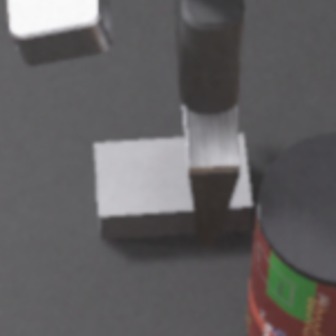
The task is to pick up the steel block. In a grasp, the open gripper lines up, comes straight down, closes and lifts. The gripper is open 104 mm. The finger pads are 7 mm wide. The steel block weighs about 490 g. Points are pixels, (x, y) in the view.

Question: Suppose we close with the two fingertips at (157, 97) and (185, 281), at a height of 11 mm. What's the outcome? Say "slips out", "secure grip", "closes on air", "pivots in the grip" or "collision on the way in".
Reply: secure grip
